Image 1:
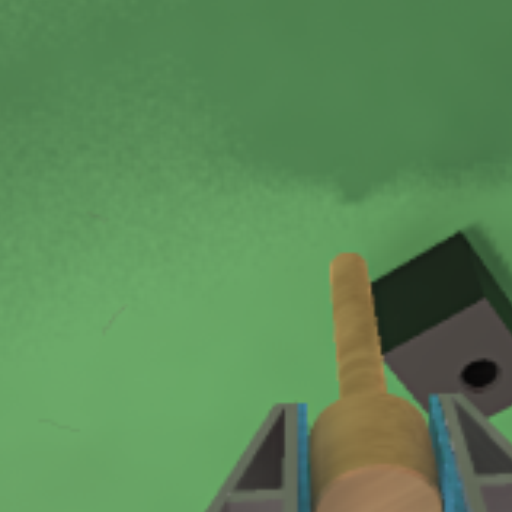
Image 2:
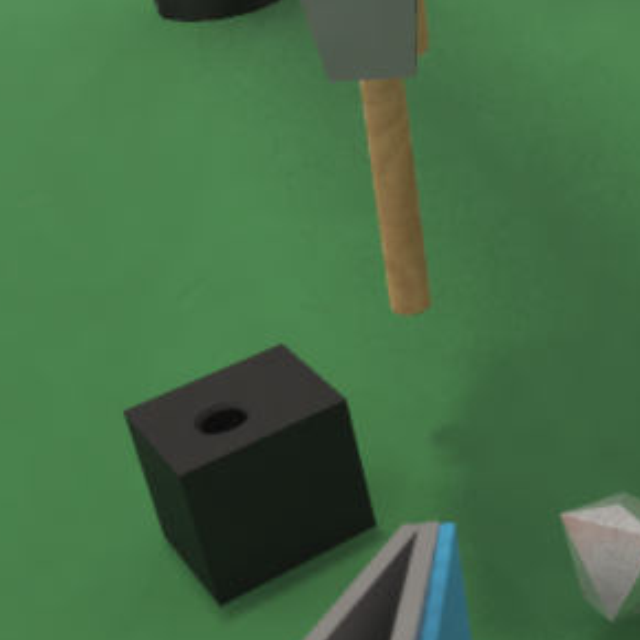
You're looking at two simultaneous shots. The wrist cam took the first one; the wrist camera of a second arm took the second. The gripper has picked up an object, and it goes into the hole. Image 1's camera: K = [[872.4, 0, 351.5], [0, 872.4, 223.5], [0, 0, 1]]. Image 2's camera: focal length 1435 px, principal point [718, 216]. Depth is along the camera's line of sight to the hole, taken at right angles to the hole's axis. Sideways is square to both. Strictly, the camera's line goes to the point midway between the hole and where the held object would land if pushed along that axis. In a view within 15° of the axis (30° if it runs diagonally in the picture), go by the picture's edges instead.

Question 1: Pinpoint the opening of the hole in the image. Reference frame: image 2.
[222, 417]
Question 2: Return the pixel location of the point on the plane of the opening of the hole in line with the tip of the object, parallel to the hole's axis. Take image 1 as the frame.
[348, 266]
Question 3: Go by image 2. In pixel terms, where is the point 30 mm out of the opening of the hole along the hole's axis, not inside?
[180, 271]
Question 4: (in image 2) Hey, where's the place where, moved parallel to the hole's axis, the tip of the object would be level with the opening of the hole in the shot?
[411, 308]
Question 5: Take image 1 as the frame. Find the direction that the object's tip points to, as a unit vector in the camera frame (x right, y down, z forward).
[-0.06, -0.45, 0.89]
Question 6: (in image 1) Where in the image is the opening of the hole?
[481, 376]
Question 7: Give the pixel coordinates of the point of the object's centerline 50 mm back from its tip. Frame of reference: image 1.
[367, 423]
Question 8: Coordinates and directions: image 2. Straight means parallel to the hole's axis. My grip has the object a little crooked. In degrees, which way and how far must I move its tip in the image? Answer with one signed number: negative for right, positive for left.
-3.6°
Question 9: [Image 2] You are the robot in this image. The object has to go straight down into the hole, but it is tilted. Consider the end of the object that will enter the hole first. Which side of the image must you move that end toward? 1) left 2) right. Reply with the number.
2
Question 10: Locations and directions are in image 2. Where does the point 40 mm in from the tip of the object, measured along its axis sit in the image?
[387, 120]
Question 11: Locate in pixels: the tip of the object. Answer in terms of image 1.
[348, 267]
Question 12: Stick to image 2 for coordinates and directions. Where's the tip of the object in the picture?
[411, 306]
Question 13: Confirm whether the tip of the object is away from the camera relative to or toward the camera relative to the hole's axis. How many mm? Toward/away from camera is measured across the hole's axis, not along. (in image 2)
Away, 22.1 mm
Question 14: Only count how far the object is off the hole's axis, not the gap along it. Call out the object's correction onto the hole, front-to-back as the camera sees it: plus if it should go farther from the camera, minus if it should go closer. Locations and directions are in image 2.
-22.1 mm
